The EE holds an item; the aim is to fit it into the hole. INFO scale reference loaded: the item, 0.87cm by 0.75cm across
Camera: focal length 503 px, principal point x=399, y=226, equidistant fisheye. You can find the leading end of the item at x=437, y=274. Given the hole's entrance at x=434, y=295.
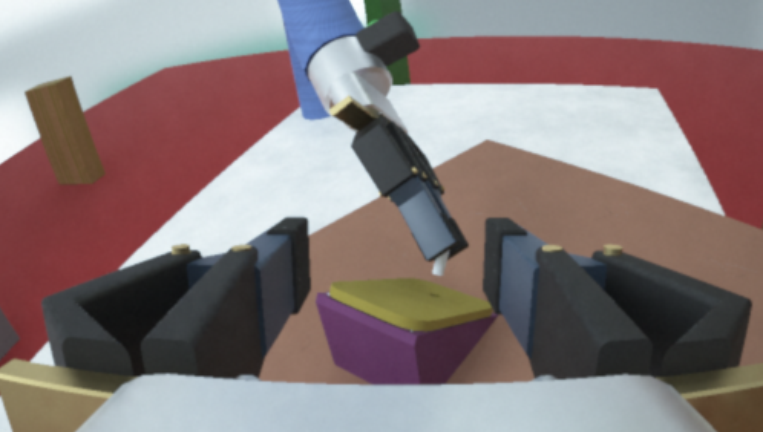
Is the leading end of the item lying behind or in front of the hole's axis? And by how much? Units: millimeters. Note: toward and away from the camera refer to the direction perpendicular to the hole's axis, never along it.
Hard to tell from this view: probably between 12.0 mm in front and 9.0 mm behind. I'd look again from closer, or from another side.

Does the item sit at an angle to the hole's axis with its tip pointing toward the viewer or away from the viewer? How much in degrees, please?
Unclear from this view: somewhere between 14 degrees toward and 15 degrees away. I'd look again from closer, or from another side.

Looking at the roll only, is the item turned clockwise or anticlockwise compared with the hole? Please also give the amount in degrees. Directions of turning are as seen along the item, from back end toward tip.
Unclear from this view: somewhere between 14 degrees clockwise and 41 degrees anticlockwise. A closer look or another angle would help.
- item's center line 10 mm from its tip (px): x=441, y=259
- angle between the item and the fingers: 47 degrees
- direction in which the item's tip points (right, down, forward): [-0.23, 0.97, 0.09]
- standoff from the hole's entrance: 15.2 mm
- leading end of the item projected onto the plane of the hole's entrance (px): x=432, y=295
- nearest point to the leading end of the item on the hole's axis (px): x=440, y=274
